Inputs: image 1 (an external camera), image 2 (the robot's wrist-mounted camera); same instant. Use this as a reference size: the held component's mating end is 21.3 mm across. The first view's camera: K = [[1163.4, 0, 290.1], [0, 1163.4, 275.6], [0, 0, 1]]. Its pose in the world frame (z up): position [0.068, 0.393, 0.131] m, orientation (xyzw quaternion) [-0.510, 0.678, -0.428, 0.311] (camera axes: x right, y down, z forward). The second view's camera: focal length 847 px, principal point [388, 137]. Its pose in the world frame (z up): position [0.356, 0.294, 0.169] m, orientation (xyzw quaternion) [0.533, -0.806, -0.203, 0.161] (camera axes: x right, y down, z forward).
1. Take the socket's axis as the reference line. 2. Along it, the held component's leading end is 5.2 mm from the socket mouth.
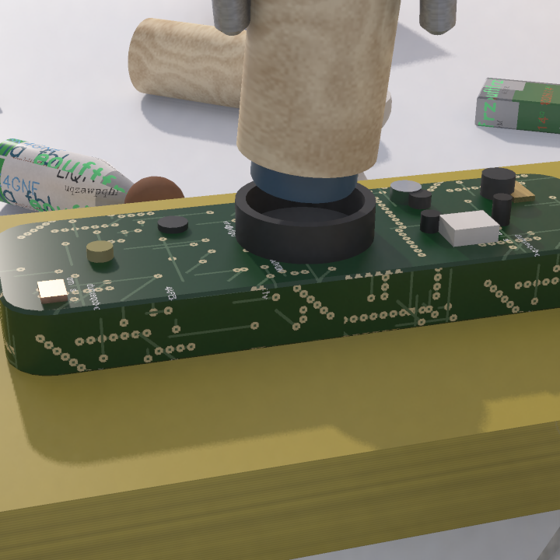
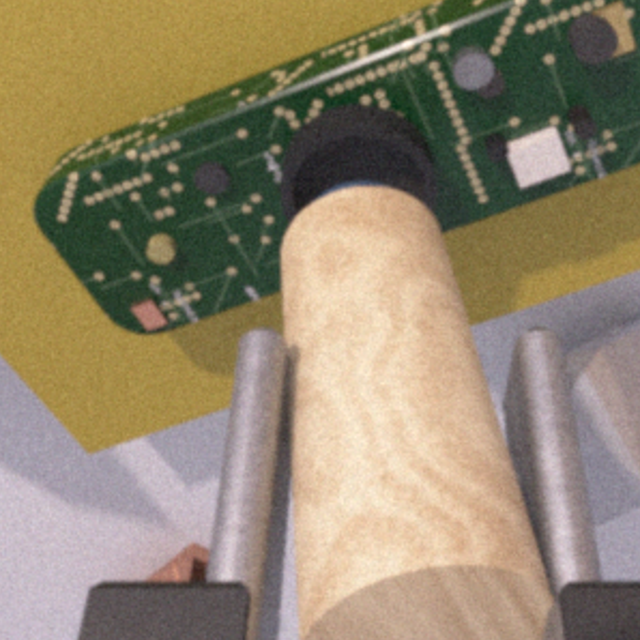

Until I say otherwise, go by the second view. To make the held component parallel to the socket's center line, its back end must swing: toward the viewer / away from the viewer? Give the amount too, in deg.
Toward, 2°

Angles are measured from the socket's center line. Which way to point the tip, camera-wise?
Away from the camera.

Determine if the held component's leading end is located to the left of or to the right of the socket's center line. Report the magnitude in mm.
Left, 0.2 mm

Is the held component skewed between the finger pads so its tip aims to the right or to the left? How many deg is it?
Left, 8°

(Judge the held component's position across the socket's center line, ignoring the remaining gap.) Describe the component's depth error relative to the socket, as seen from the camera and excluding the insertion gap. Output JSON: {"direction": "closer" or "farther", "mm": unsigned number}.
{"direction": "farther", "mm": 3.6}

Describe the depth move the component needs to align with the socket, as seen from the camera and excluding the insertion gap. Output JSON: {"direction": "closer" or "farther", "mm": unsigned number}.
{"direction": "closer", "mm": 3.6}

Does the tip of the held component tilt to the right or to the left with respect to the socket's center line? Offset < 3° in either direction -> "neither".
Left

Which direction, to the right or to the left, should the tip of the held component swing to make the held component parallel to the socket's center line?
Right
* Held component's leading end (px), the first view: [303, 181]
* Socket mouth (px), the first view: [305, 198]
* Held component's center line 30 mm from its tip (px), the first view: [320, 34]
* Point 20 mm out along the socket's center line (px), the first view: [307, 103]
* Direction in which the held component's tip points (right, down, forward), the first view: [-0.10, 0.87, 0.48]
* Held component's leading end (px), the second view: [358, 227]
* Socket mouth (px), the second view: [359, 194]
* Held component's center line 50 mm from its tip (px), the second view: [399, 466]
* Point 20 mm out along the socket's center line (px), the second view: [360, 264]
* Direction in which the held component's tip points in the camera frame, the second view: [-0.14, -0.52, 0.84]
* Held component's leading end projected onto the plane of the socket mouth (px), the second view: [358, 211]
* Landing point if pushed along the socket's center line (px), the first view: [302, 205]

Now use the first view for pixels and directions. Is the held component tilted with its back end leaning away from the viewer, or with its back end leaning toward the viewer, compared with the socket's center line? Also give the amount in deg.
Toward, 2°

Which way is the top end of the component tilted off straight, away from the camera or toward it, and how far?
Toward the camera, 2 degrees
